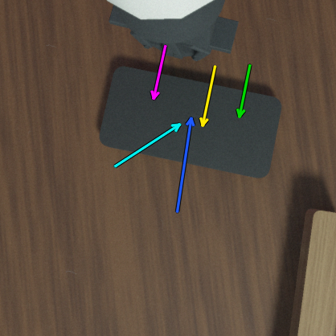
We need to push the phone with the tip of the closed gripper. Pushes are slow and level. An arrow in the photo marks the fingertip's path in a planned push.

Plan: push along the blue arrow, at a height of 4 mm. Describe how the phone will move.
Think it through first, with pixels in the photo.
The push goes from (177, 211) to (191, 118).
In the photo, it goes mostly up.
The center of mass is at (190, 122).
The push's line passes through the center of mass.
Pushing up, through the center of mass, slides it with almost no turn.
Answer: It slides along with almost no turn.
